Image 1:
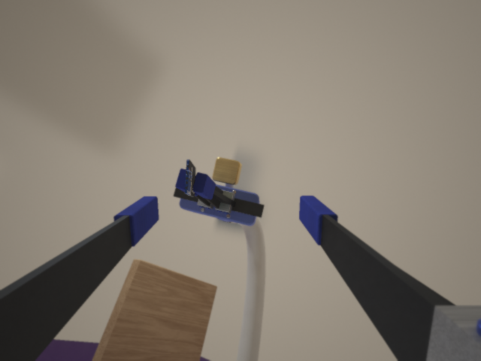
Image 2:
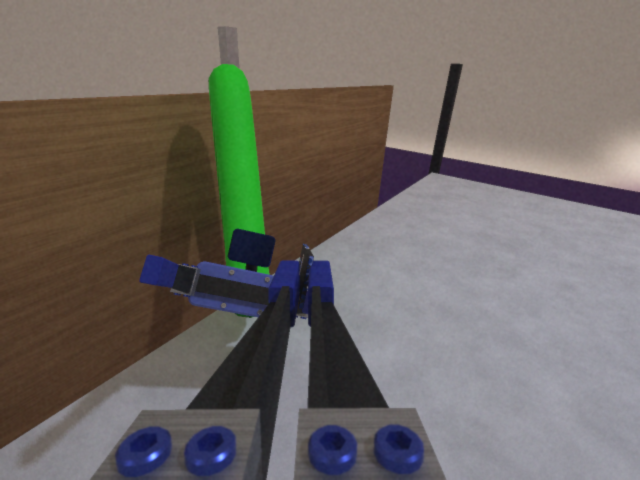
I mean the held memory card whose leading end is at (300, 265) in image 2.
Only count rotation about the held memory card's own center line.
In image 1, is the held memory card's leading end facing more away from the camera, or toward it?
Toward
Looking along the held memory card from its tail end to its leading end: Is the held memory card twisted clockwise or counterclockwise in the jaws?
Clockwise
